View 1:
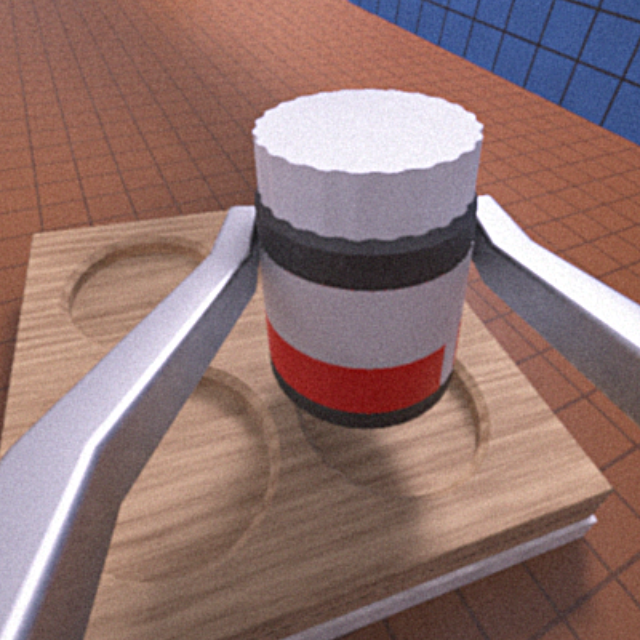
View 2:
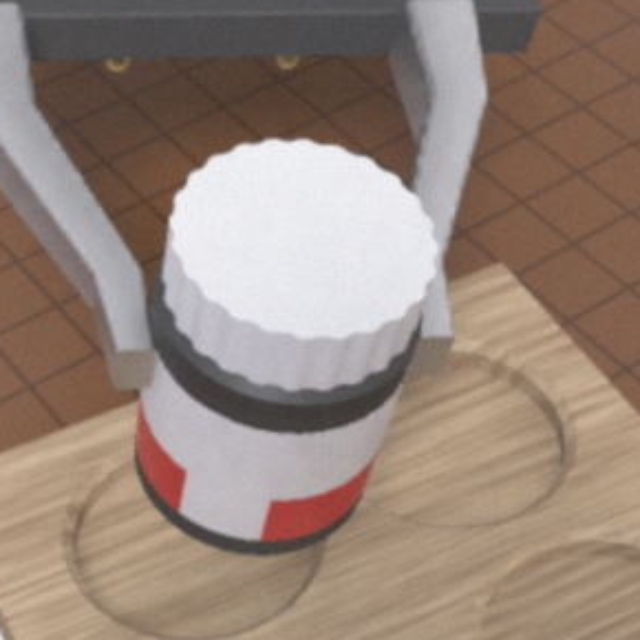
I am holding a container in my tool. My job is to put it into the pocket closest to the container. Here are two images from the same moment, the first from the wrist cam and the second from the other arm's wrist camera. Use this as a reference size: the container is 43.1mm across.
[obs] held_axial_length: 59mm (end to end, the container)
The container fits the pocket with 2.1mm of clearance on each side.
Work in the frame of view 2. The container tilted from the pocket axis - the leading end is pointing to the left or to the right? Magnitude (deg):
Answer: left, 7.6°
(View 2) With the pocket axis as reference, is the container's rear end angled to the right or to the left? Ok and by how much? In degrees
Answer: right, 7.6°
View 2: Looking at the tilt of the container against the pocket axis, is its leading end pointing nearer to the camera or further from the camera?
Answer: further
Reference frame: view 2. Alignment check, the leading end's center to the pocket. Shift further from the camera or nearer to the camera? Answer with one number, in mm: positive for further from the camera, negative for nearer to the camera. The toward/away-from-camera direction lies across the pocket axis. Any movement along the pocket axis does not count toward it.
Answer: -2.2
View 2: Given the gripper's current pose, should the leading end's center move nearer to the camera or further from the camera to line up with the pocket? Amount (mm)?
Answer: nearer, 2.2 mm
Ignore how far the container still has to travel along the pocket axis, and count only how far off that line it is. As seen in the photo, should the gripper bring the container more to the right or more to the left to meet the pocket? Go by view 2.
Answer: It should bring it more to the left.
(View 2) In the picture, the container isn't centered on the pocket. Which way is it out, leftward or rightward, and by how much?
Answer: Rightward, 10.6 mm
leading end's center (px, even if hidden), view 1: [359, 355]
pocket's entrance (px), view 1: [390, 398]
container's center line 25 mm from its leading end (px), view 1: [361, 272]
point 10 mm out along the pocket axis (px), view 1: [398, 374]
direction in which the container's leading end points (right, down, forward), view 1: [0.04, 0.87, 0.50]
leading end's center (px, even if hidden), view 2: [249, 462]
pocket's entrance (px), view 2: [193, 530]
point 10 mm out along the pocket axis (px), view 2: [192, 498]
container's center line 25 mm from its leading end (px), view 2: [270, 377]
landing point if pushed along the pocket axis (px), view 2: [248, 520]
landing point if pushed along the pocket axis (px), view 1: [350, 398]
